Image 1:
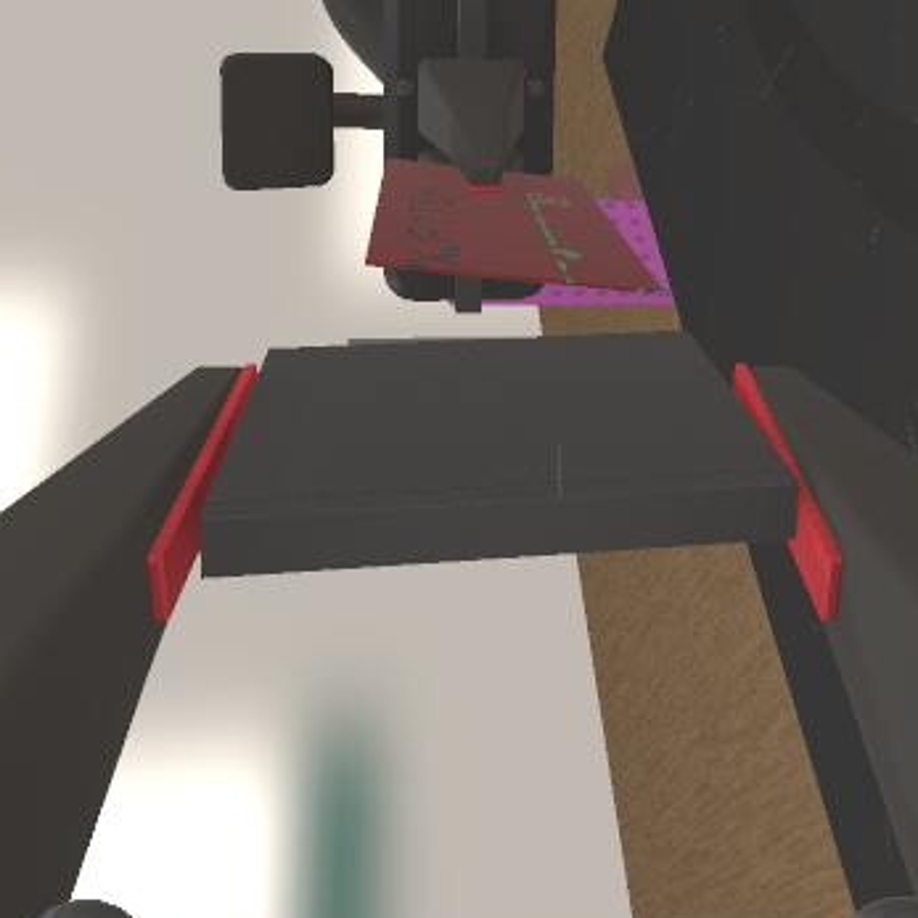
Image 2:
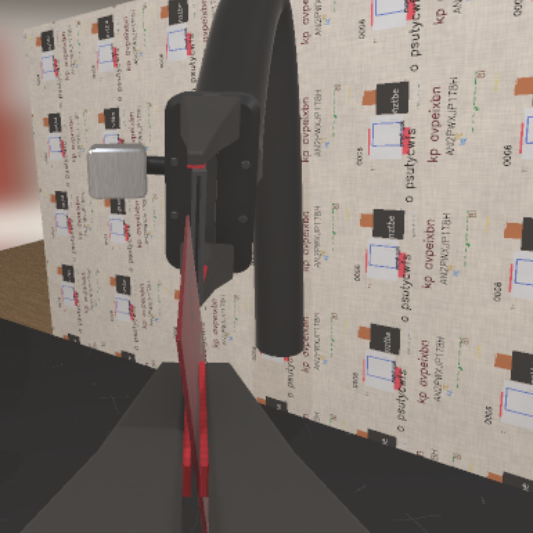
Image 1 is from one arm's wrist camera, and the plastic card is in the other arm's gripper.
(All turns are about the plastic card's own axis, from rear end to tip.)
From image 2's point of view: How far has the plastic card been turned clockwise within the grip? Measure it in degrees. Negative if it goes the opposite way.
-7
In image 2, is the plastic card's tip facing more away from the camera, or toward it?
Away
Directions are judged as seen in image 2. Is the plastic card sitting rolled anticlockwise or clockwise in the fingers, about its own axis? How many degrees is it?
Anticlockwise, 7°
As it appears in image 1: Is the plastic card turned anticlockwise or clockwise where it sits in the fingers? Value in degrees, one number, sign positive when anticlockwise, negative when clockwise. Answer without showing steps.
-7
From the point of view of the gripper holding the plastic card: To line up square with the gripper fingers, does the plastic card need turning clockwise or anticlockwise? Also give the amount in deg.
Clockwise, 7°
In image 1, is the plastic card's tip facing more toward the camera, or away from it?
Toward
